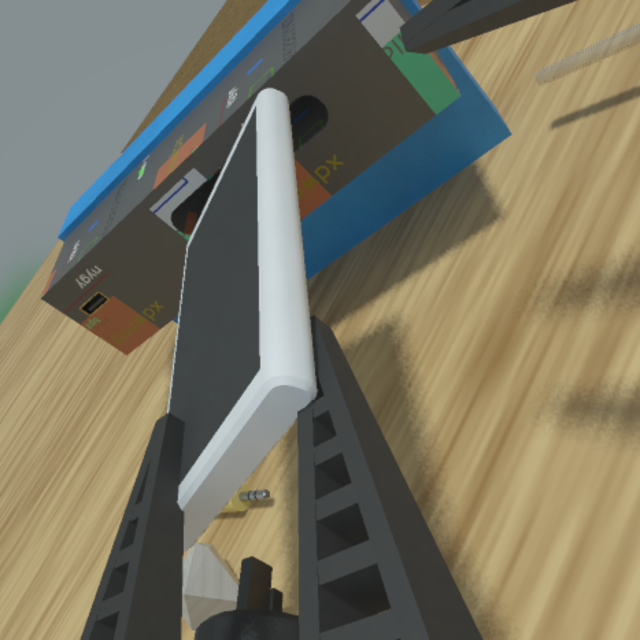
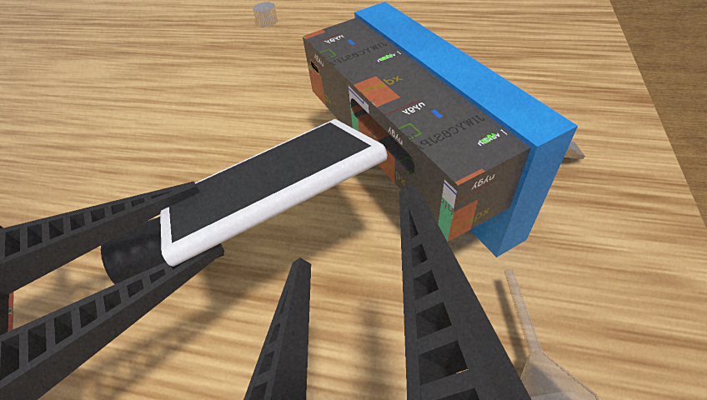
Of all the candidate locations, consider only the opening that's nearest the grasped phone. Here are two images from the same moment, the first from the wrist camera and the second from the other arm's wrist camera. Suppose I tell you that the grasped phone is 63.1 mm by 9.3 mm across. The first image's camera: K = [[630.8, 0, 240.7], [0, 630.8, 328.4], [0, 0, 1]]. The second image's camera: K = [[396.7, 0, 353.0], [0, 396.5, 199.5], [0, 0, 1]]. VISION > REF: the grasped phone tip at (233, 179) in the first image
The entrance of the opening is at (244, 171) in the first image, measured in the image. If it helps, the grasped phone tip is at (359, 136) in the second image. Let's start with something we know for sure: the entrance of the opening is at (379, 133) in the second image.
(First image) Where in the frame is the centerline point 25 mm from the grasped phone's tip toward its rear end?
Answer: (231, 226)
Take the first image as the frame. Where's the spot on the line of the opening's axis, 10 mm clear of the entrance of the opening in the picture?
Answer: (243, 187)
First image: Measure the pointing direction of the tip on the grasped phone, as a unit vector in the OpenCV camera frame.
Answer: [0.01, -0.70, 0.72]
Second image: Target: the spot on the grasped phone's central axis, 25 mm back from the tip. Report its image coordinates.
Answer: (318, 156)
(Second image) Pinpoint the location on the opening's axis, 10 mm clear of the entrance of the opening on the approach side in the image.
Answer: (364, 140)
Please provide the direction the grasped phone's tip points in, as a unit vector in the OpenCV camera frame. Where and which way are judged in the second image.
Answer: [0.86, -0.45, 0.23]
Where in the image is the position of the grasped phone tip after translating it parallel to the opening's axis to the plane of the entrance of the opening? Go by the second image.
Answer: (380, 127)
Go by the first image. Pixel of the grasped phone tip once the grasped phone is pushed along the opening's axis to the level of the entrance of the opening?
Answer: (235, 159)
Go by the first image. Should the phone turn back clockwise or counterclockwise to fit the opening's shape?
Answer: clockwise
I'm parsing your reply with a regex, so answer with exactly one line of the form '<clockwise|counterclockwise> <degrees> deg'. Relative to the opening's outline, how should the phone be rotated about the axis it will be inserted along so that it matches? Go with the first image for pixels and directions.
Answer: clockwise 21 deg
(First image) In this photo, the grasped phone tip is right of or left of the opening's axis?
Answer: Left
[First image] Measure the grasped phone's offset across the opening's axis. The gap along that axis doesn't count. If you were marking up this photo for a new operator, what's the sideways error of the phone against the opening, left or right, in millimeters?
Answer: Left, 3.4 mm
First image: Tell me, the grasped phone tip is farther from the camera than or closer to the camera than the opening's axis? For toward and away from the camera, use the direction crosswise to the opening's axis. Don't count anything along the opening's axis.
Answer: Closer
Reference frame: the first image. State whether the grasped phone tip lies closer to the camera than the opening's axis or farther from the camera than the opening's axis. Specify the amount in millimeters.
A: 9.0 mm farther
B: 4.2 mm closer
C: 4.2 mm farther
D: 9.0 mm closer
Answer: B
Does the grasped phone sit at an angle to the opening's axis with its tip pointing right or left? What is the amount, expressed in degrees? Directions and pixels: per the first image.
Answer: 2° left
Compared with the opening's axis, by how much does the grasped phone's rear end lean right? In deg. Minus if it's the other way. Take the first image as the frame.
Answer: +2
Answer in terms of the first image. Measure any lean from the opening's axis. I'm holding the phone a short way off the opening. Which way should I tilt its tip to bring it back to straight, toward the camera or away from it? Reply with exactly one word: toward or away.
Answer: away
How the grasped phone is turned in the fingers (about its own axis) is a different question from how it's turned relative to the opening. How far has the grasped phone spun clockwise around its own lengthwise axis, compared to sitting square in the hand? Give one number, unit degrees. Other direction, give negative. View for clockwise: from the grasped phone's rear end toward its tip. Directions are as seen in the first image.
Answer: -21
